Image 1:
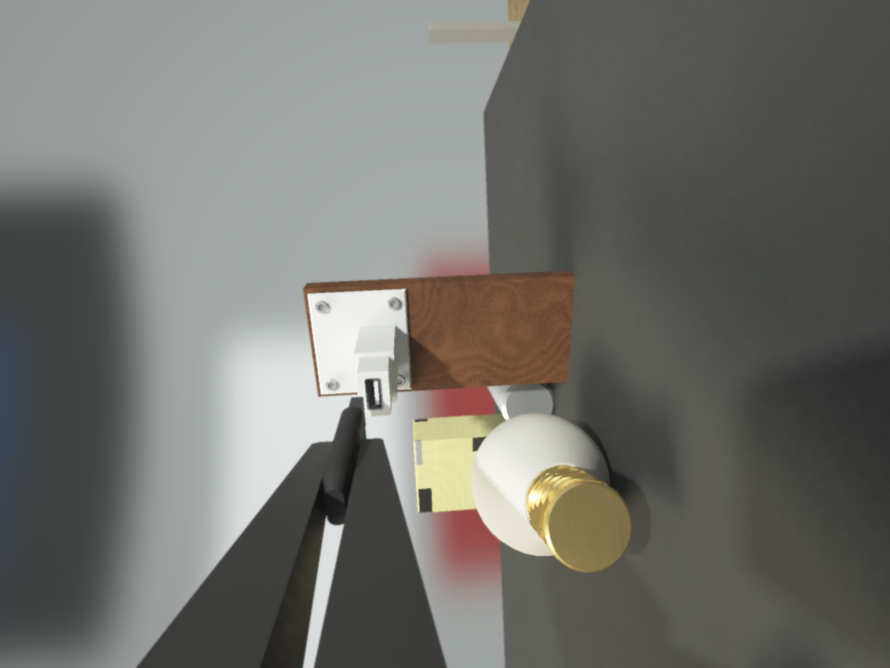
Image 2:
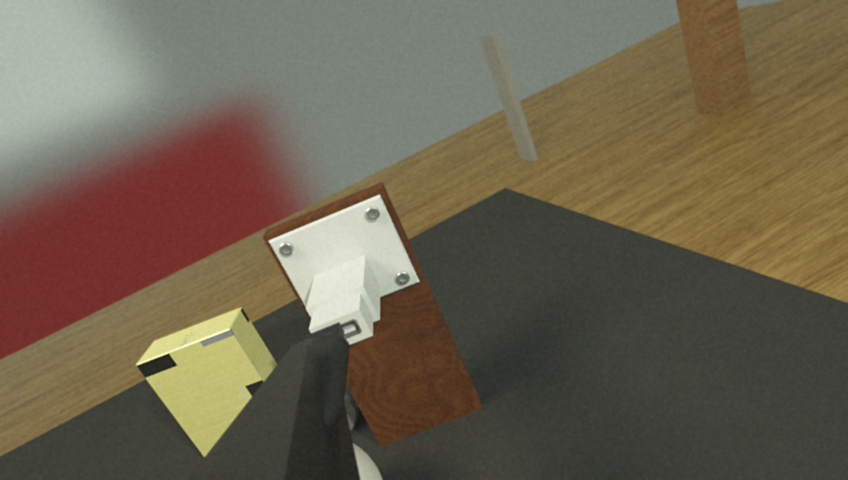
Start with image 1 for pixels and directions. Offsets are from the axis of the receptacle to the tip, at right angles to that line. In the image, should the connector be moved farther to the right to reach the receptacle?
Yes

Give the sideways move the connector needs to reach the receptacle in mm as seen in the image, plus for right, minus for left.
+4.8 mm

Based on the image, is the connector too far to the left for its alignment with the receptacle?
Yes

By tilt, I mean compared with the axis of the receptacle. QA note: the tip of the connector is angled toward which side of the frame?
Right

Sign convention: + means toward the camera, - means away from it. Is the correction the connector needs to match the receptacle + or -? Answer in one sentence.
The correction is +.
